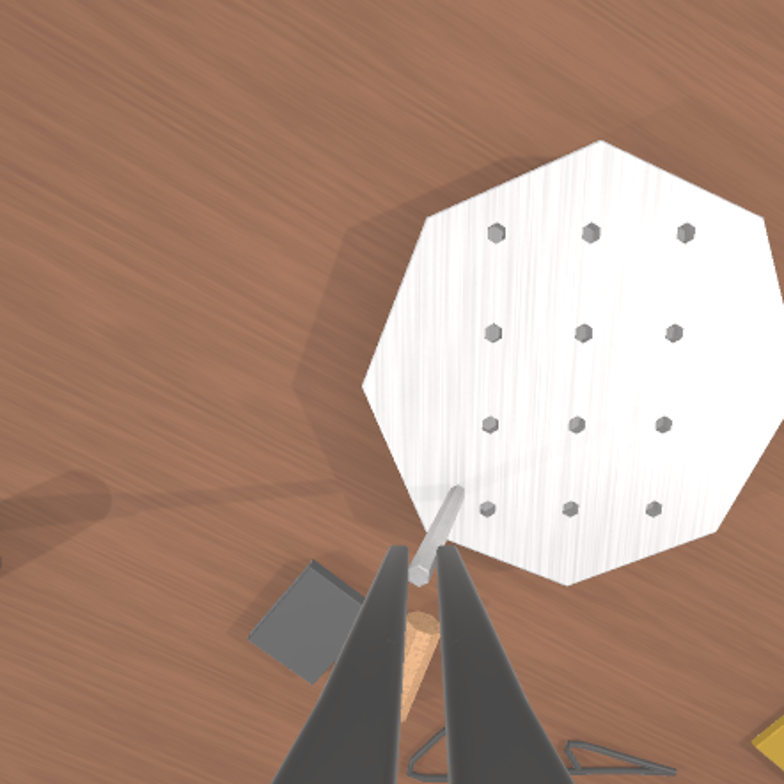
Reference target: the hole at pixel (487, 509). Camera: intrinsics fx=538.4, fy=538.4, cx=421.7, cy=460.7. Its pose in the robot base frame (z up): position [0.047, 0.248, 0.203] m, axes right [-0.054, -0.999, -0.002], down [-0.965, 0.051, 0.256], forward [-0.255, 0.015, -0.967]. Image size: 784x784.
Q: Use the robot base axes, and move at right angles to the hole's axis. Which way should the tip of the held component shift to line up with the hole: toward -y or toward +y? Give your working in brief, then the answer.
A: Move to the right ≈ 8.6 mm, along [0.22, -0.98, 0.00]
Move further from the camera ≈ 9.7 mm, along [-0.98, -0.22, 0.00]
y: 8.6 × -0.98 + 9.7 × -0.22 = -10.6 mm
=> -y
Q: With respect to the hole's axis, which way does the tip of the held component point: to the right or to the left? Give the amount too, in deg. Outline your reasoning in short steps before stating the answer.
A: Tip at (457, 492)
50 mm back along its center line: (431, 548)
If it were straight, that would be at (469, 550)
The difference has a component of 37.0 px to the left
At about 3.74 px/mm, that's 37.0 / 3.74 = 9.9 mm
Its rear end leans asin(9.9 / 50) = 11° that way, so its tip points to the right
=> 11 deg right
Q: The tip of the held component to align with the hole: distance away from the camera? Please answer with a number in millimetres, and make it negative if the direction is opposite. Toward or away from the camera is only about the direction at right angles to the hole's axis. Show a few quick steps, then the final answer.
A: Tip at (457, 492), hole at (487, 509)
Gap along the axis ≈ 1.5 mm
Pushed straight in, it lands at (457, 490)
Its miss has a component of 25.4 px nearer to the camera
Scale that way ≈ 2.63 px/mm
Offset = 25.4 / 2.63 = 9.7 mm
=> 9.7
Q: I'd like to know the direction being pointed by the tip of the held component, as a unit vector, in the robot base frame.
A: [-0.01, -0.21, -0.98]
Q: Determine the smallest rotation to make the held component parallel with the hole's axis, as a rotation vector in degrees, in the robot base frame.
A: [12, -1, 0]
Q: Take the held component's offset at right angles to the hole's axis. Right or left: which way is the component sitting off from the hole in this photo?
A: left
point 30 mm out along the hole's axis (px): (498, 542)
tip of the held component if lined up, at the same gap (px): (488, 510)
